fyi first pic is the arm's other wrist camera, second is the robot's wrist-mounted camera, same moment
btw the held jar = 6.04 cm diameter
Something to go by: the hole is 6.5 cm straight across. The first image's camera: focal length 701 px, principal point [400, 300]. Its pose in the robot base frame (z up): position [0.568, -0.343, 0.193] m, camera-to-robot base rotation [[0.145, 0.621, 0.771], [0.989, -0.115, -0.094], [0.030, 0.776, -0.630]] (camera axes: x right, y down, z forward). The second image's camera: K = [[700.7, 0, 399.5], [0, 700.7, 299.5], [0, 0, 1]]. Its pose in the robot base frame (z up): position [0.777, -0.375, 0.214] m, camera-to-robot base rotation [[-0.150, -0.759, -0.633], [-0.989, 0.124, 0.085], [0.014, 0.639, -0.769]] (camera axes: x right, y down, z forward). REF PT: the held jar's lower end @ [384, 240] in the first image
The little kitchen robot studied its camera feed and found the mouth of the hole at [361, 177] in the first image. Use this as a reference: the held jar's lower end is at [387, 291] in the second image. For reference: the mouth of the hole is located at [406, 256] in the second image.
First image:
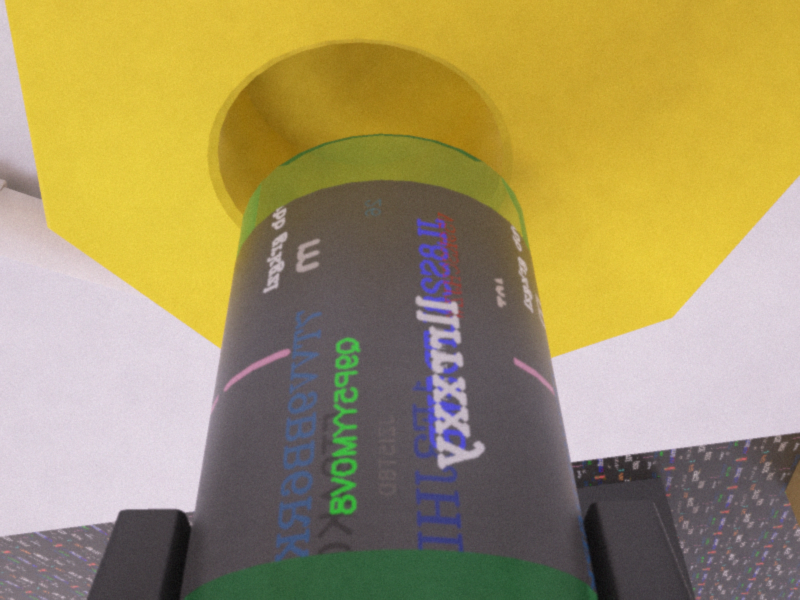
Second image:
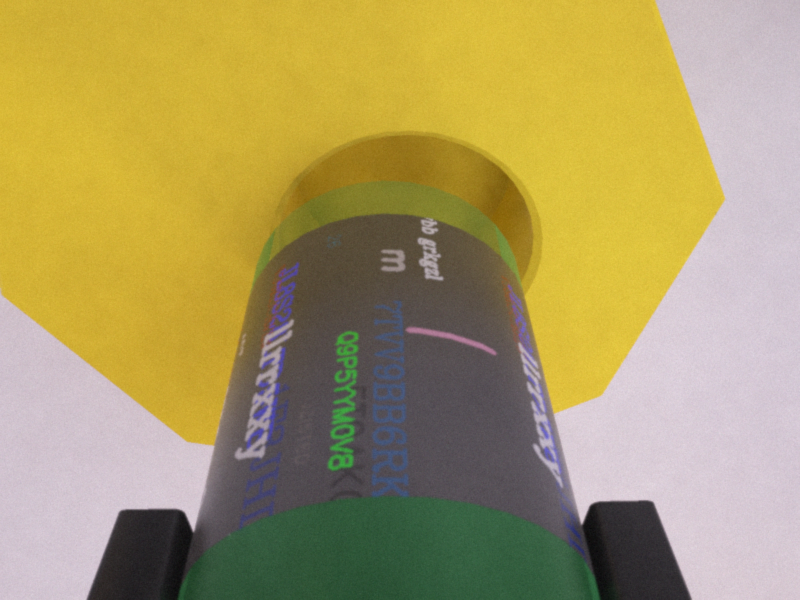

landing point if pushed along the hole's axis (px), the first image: [382, 186]
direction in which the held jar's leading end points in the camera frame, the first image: [-0.03, -0.78, 0.63]
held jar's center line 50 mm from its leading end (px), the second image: [388, 467]
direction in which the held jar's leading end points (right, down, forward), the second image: [-0.02, -0.63, 0.77]

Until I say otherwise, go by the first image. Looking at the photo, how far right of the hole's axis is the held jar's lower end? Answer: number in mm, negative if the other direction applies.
5
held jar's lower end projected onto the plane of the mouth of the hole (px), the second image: [387, 247]

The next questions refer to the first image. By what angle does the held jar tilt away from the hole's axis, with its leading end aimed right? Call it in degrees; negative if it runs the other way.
0
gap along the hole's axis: 18 mm
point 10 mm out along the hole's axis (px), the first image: [361, 207]

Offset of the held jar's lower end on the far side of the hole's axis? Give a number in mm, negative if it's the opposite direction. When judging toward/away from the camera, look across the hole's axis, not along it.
3

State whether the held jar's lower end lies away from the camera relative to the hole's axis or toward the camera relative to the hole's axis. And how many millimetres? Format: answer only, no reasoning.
away, 3 mm
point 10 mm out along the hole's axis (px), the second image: [406, 280]
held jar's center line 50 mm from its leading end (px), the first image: [387, 452]
